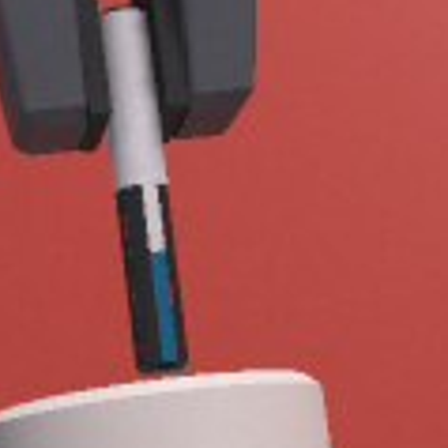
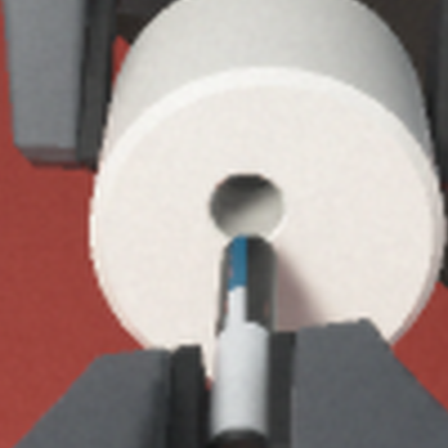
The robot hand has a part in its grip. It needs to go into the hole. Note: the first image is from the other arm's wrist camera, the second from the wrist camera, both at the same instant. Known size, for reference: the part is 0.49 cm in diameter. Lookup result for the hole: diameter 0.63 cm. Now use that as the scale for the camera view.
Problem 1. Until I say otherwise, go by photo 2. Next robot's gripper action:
Move the part 3.4 mm nearer to the camera. Then push it straight in.
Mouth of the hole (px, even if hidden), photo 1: [167, 392]
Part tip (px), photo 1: [163, 372]
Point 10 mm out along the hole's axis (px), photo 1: [153, 281]
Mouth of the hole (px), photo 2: [247, 209]
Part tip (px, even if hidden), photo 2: [249, 256]
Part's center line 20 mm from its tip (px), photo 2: [244, 368]
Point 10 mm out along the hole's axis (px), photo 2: [246, 258]
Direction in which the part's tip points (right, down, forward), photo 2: [0.03, -0.38, 0.93]
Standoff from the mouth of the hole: 2.1 mm
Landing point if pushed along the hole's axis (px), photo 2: [249, 246]
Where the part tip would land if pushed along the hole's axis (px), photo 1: [166, 396]
